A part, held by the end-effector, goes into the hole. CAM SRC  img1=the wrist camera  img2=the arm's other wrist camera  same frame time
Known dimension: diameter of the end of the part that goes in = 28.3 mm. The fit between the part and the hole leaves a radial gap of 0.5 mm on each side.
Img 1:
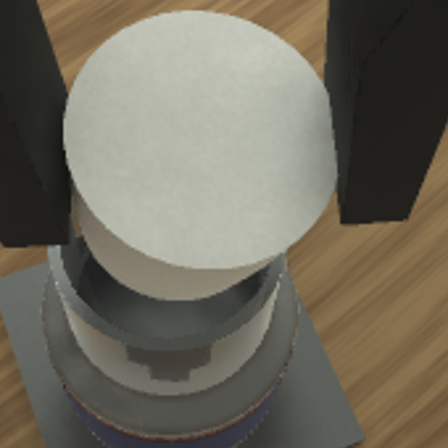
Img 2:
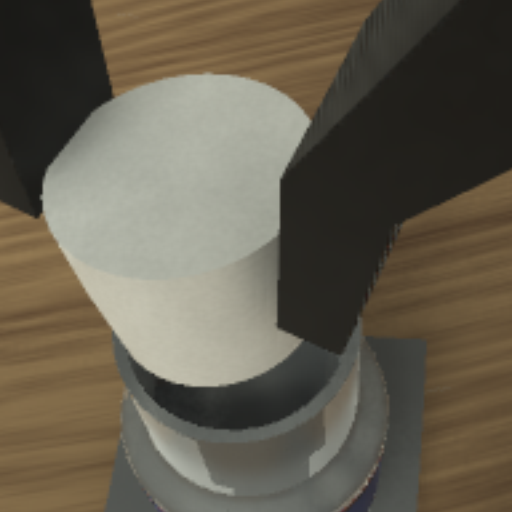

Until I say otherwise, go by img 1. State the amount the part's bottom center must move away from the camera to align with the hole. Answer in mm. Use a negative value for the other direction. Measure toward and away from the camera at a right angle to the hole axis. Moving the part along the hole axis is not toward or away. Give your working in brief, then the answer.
Img 1: bottom at (176, 204), hole at (167, 235)
Img 2: bottom at (217, 298), hole at (235, 324)
Let g be the gap along the axis, d the offset away from img 1's camera, and s the offset to the right in img 1
s ≈ 1.3 mm
In img 1 it looks 3.9 mm out along the axis: 0.4 g + 0.92 d - 0.01 s = 3.9
In img 2 it looks 3.6 mm out along the axis: 0.45 g - 0.71 d + 0.55 s = 3.6
Solving: g = 7.8 mm, d = 0.9 mm
Final answer: -0.9

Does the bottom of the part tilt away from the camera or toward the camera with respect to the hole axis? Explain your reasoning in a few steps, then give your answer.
Bottom at (176, 204)
20 mm back along its center line: (200, 144)
If it were straight, that would be at (175, 126)
The difference has a component of 17.5 px toward the camera
At about 7.95 px/mm, that's 17.5 / 7.95 = 2.2 mm
Its top leans asin(2.2 / 20) = 6° that way, so its bottom points away from the camera
Final answer: away

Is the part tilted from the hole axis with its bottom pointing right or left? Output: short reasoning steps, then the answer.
Bottom at (176, 204)
20 mm back along its center line: (200, 144)
If it were straight, that would be at (175, 126)
The difference has a component of 24.6 px right
At about 9.14 px/mm, that's 24.6 / 9.14 = 2.7 mm
Its top leans asin(2.7 / 20) = 8° that way, so its bottom points left
Final answer: left

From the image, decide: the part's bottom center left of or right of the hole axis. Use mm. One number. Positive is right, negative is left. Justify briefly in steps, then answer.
Bottom at (176, 204), hole at (167, 235)
Gap along the axis ≈ 7.8 mm
Pushed straight in, it lands at (176, 229)
Its miss has a component of 9.8 px right
Scale that way ≈ 7.37 px/mm
Offset = 9.8 / 7.37 = 1.3 mm
Final answer: +1.3

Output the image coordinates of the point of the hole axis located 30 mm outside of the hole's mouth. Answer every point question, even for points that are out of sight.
(162, 123)

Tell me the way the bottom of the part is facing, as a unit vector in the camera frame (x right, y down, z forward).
[-0.14, 0.43, 0.89]

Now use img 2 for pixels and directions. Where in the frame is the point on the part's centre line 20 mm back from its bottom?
(184, 188)

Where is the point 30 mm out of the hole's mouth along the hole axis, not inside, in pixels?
(208, 197)

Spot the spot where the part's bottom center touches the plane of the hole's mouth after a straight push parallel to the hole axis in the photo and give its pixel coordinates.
(223, 326)
